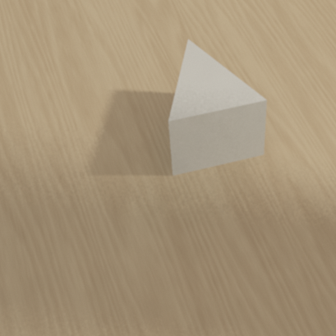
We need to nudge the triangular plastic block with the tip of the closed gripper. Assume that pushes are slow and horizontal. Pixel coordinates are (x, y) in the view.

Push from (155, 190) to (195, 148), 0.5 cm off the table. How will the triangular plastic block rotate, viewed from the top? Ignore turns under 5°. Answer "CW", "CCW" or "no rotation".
no rotation
